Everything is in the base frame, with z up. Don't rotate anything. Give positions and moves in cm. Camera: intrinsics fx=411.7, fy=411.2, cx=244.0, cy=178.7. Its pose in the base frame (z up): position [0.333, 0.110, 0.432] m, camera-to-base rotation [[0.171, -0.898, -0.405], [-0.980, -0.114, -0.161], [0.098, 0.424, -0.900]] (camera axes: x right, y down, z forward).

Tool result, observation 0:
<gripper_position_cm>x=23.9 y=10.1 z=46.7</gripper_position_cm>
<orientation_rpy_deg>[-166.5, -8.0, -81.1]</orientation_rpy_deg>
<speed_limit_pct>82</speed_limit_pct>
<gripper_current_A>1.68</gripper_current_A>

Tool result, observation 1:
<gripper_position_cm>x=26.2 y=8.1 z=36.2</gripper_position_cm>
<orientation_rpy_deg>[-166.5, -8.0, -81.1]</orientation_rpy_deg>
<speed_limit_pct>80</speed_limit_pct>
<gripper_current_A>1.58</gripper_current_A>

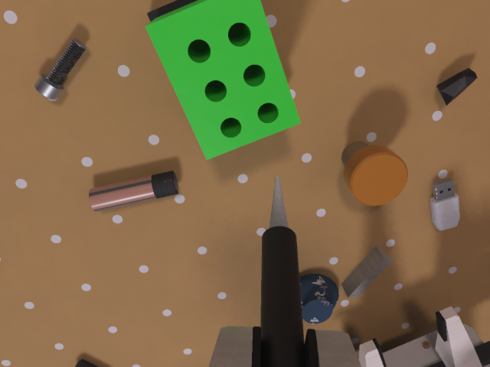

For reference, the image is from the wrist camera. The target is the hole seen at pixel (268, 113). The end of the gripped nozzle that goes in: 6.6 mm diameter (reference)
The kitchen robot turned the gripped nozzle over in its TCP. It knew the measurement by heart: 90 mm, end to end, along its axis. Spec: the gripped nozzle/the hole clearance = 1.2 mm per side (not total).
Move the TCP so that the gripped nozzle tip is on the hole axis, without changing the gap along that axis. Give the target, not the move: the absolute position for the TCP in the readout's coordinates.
x=27.5 y=8.2 z=36.2

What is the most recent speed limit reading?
80%

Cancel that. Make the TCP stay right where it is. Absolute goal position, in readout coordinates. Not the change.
x=26.2 y=8.1 z=36.2
